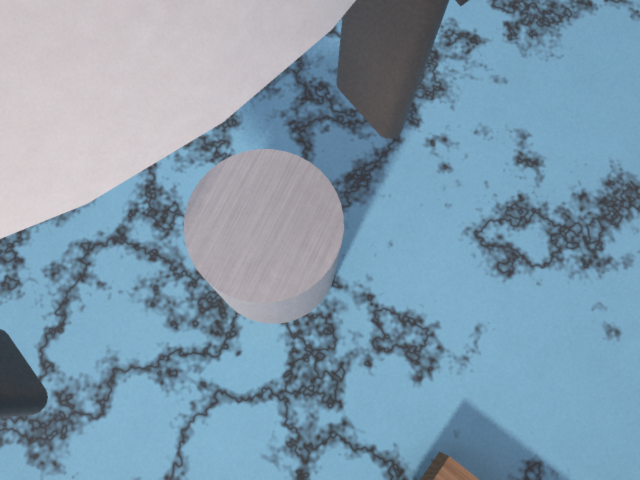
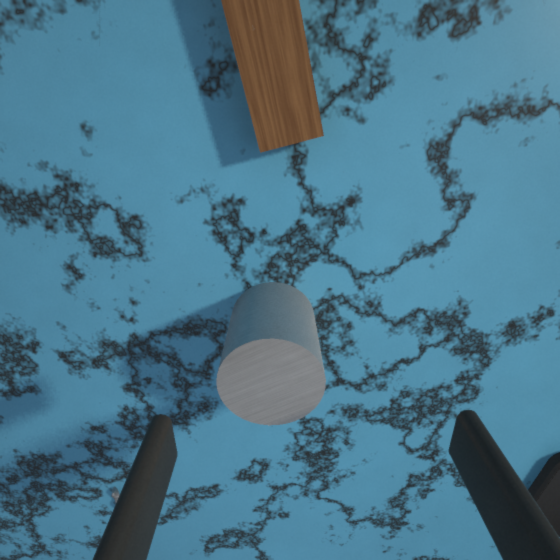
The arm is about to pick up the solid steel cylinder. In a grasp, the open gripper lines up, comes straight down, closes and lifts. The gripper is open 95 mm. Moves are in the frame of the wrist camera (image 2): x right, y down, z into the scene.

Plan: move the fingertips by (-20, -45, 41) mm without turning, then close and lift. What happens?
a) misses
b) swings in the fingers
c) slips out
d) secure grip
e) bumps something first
c

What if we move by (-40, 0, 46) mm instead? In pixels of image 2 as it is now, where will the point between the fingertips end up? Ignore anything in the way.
(219, 391)

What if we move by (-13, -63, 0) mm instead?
(275, 251)

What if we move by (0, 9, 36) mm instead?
(305, 418)
